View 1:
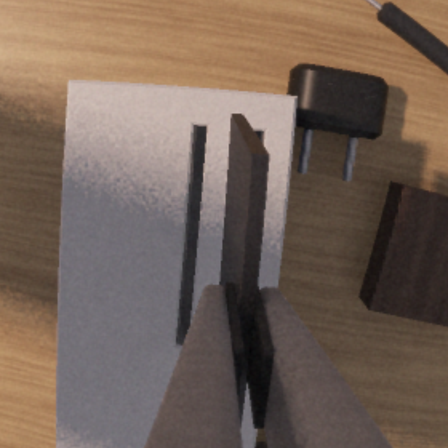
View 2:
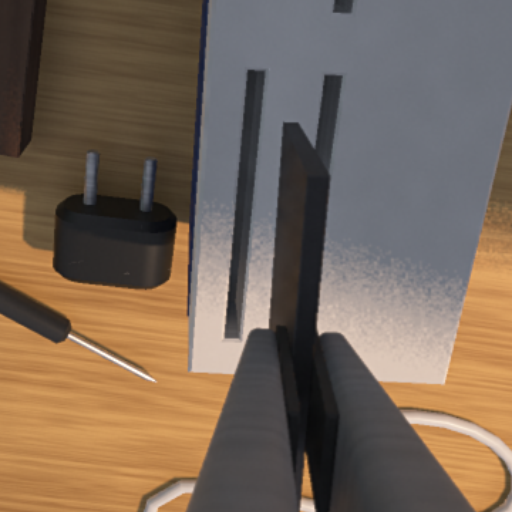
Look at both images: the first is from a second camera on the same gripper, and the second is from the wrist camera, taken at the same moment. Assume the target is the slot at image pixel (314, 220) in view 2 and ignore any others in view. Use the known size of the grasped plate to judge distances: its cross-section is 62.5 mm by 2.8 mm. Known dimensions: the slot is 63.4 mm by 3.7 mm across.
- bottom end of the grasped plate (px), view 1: [228, 245]
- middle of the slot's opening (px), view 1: [191, 240]
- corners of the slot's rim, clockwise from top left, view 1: [193, 124], [207, 126], [188, 346], [175, 345]
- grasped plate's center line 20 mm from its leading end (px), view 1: [233, 277]
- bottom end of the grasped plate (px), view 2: [278, 284]
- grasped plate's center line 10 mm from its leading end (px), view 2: [281, 303]
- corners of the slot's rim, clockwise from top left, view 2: [325, 74], [343, 76], [305, 343], [289, 342]
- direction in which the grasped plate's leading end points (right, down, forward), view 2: [0.05, -0.29, 0.96]
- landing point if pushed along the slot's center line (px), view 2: [268, 236]
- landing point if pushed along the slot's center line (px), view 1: [227, 227]
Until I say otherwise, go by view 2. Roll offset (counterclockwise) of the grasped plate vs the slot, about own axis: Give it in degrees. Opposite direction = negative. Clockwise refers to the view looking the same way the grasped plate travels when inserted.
2
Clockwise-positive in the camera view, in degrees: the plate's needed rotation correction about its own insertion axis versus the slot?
2°
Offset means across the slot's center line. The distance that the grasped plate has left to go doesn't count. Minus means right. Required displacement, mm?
-10.7 mm
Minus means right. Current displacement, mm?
10.7 mm
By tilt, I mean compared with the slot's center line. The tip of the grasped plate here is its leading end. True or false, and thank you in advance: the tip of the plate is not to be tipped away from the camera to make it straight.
True
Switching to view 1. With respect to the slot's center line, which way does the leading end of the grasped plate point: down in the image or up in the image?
up
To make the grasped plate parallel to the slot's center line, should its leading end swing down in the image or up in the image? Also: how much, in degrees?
8° down
